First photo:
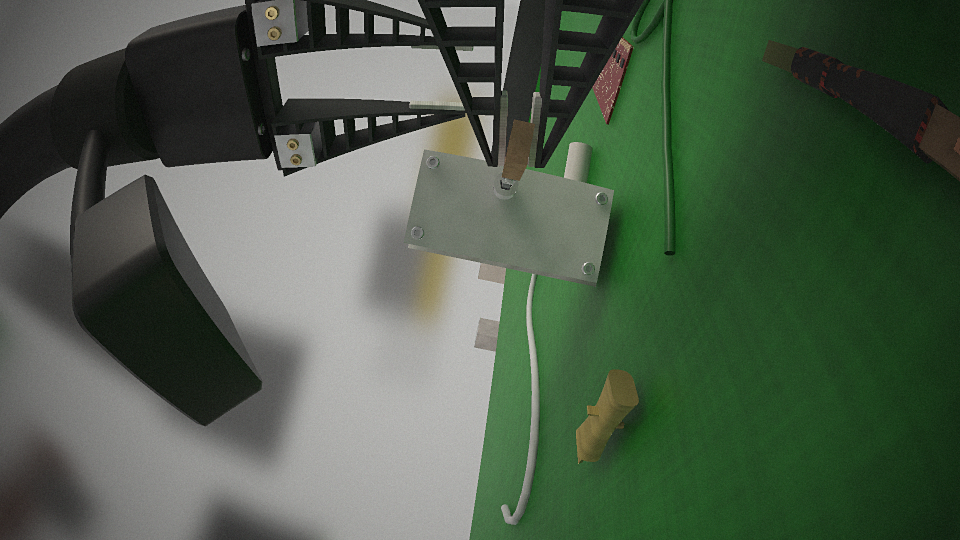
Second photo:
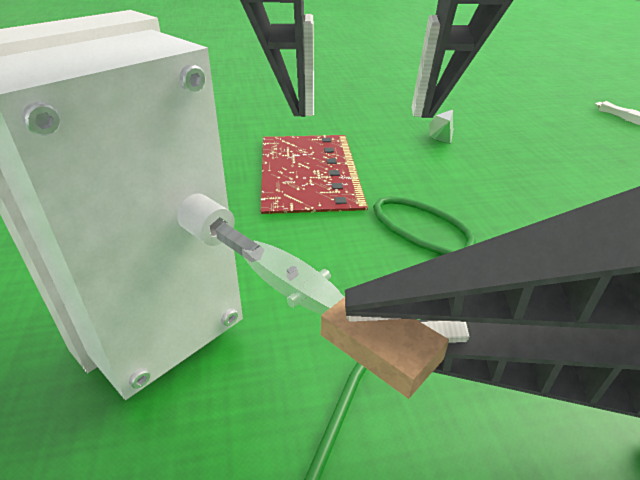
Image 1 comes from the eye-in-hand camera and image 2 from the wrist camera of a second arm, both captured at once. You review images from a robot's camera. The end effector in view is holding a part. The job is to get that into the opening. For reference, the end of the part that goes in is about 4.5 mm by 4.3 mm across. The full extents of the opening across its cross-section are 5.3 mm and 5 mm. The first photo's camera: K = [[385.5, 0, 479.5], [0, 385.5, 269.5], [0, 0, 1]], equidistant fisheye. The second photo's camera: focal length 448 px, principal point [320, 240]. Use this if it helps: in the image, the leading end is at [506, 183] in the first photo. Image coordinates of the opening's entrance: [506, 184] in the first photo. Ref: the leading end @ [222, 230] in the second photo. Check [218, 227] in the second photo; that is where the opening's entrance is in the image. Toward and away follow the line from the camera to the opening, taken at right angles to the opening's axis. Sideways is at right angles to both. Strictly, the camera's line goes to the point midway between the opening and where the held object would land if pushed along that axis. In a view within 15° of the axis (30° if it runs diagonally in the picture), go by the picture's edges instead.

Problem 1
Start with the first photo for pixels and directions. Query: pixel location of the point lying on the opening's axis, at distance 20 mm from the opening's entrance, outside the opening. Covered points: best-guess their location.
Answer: [509, 174]

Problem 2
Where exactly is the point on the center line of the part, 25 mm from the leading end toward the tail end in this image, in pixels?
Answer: [510, 170]

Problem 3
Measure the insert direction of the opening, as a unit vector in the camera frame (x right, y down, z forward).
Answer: [0.01, -0.04, 1.00]

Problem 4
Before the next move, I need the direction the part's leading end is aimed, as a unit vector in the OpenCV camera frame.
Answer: [0.01, -0.04, 1.00]

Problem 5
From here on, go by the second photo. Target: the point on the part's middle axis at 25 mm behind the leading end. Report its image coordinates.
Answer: [292, 277]

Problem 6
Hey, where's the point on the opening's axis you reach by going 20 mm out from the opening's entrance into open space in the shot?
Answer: [272, 263]

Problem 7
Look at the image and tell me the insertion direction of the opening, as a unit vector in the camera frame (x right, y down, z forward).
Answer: [-0.73, -0.42, 0.53]

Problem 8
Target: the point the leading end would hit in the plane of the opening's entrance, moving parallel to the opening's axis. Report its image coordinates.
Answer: [218, 228]

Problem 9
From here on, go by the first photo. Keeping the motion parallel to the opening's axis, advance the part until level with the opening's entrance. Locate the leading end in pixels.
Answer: [506, 184]
